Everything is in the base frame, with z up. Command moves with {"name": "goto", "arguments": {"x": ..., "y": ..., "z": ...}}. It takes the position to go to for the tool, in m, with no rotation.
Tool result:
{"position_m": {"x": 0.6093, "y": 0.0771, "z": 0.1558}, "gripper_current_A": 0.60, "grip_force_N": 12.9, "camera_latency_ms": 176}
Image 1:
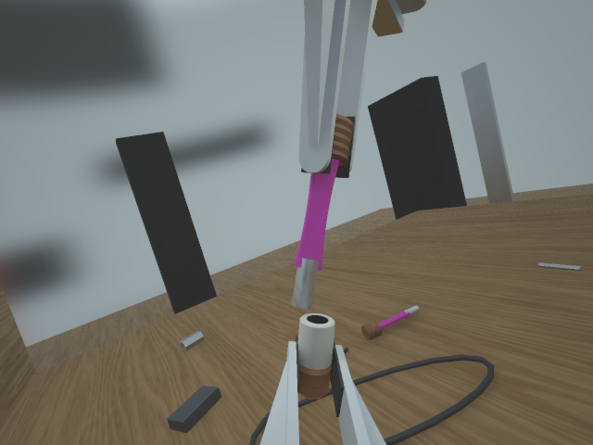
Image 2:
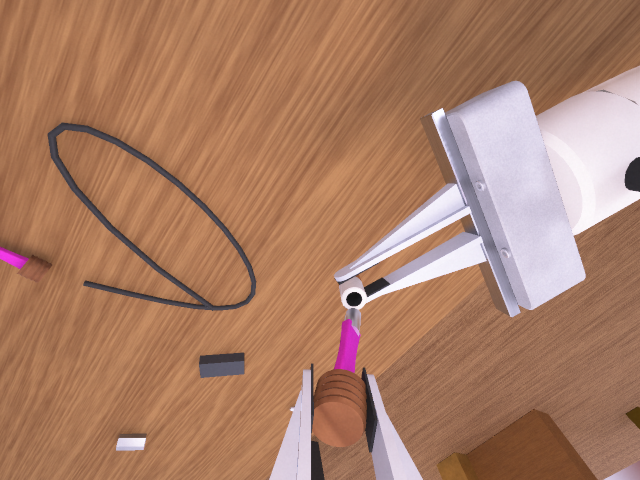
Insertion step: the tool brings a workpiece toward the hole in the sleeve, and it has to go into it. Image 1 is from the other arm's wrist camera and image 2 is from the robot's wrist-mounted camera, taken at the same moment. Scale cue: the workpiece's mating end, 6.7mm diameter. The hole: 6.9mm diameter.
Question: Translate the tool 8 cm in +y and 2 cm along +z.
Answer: {"name": "goto", "arguments": {"x": 0.6093, "y": 0.1571, "z": 0.1758}}
